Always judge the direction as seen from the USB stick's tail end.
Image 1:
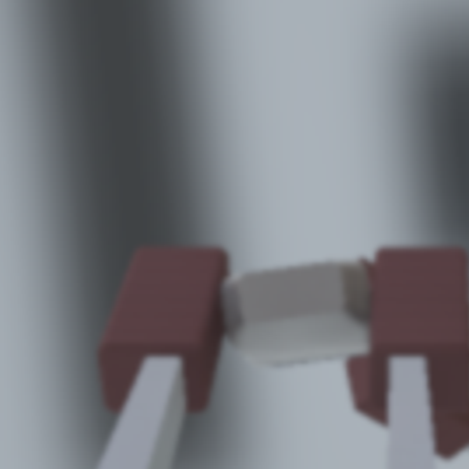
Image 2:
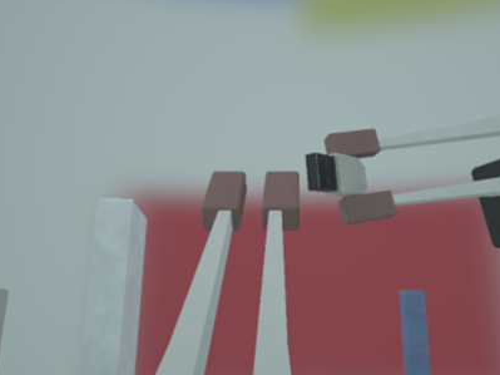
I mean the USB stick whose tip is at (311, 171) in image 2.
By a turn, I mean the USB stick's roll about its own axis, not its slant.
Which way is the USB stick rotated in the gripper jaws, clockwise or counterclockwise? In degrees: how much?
8 deg counterclockwise
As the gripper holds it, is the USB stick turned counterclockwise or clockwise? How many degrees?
8 deg counterclockwise
